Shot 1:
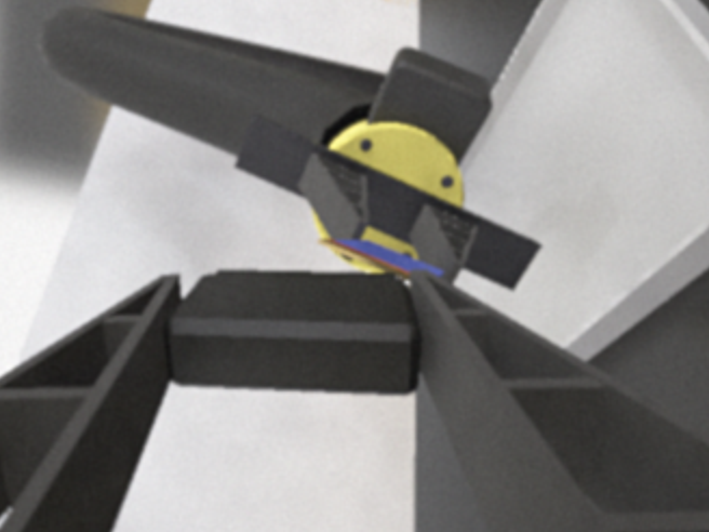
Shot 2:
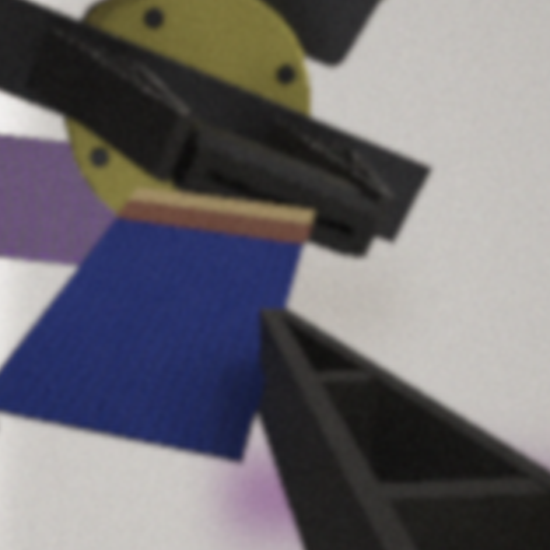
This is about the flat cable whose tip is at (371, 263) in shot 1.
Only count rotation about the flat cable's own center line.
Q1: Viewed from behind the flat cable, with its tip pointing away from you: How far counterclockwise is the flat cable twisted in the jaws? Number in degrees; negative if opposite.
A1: -3
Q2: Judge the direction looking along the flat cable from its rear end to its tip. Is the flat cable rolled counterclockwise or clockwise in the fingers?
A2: clockwise
